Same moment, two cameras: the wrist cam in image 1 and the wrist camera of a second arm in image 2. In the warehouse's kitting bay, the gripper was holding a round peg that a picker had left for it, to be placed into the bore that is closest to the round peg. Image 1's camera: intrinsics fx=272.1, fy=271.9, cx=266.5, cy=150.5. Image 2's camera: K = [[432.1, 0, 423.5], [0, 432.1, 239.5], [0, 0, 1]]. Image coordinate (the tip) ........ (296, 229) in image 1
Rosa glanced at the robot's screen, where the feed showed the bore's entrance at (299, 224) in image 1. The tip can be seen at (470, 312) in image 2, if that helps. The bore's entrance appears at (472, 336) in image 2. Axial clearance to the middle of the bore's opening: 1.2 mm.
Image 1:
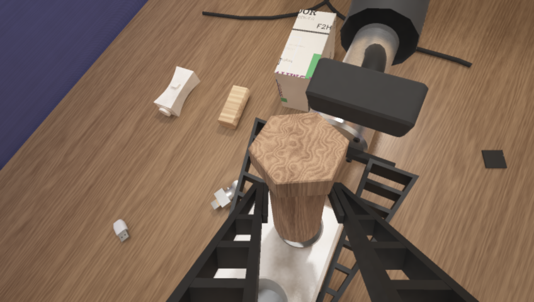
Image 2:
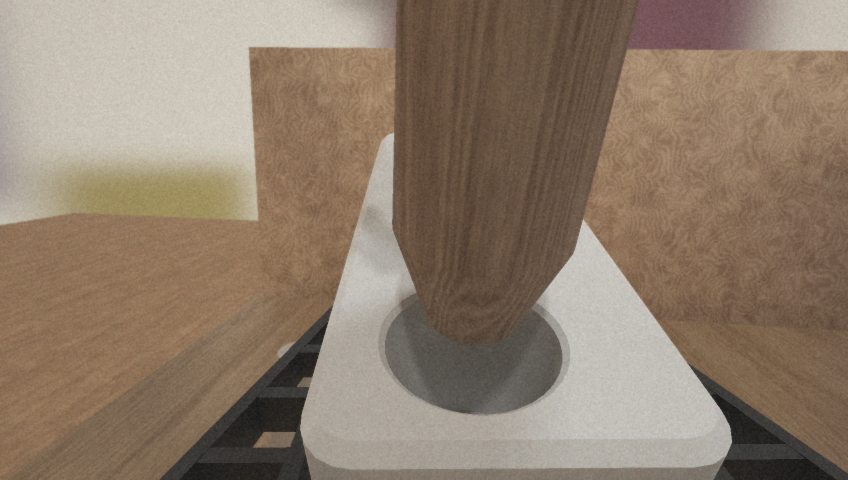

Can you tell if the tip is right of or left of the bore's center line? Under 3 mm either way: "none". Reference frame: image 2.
none

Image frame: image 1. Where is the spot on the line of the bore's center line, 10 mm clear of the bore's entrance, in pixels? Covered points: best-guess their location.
(300, 217)

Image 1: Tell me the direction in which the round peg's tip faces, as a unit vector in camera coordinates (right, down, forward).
[0.08, 0.61, 0.79]

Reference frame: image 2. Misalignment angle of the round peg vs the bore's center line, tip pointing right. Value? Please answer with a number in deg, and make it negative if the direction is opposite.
-3.4

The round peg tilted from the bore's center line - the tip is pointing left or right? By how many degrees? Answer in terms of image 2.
3.4° left

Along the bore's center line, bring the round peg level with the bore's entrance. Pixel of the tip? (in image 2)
(470, 317)

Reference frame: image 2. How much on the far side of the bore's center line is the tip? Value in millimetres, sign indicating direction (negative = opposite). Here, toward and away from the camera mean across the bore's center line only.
4.5

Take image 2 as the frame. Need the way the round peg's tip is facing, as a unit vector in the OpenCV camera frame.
[-0.05, 0.87, 0.49]

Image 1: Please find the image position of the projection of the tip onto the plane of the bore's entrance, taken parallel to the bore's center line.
(296, 230)

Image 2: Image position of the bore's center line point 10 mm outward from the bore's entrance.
(475, 283)

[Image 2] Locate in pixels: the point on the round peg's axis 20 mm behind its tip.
(485, 200)

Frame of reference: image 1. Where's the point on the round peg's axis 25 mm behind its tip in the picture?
(296, 211)

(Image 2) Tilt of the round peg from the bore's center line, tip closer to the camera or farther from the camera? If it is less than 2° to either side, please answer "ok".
ok

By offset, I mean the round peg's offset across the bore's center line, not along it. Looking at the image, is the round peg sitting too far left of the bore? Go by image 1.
Yes

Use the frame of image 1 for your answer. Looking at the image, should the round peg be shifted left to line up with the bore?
No
